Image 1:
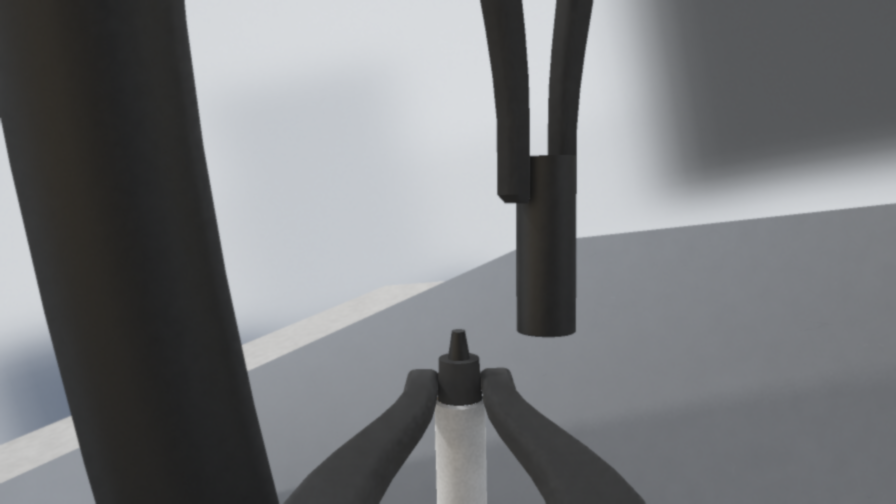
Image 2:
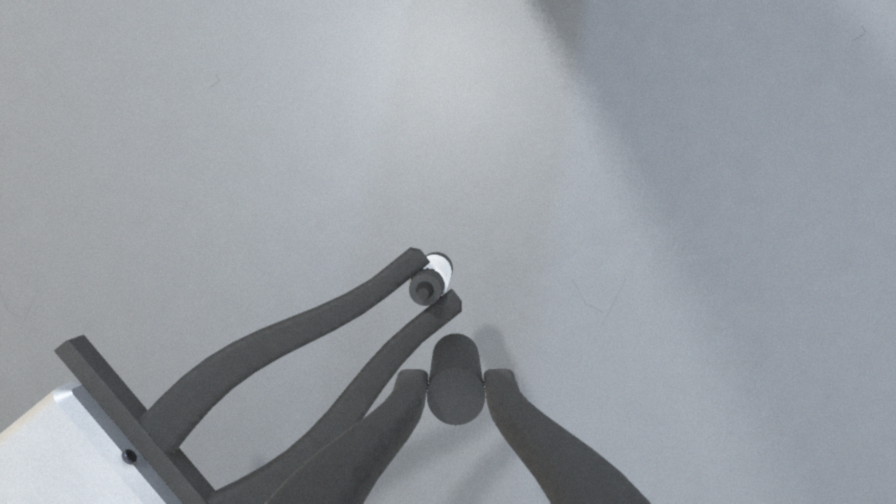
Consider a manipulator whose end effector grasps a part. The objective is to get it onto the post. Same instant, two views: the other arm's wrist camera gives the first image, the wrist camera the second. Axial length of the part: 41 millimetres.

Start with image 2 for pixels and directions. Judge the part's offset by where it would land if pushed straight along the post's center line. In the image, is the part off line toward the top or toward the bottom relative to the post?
Toward the bottom

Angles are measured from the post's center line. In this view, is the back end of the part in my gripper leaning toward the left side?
No

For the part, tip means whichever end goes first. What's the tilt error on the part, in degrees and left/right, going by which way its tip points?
2° left
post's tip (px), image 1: [458, 330]
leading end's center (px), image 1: [546, 331]
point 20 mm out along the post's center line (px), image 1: [456, 249]
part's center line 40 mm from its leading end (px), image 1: [545, 161]
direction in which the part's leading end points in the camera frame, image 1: [0.01, 1.00, 0.09]
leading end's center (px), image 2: [455, 356]
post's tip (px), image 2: [423, 293]
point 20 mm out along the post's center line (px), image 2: [416, 306]
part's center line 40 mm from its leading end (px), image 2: [456, 395]
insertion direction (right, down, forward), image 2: [0.05, -0.10, 0.99]
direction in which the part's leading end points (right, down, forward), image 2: [0.01, -0.08, 1.00]
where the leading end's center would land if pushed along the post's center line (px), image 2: [455, 355]
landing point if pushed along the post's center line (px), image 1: [546, 333]
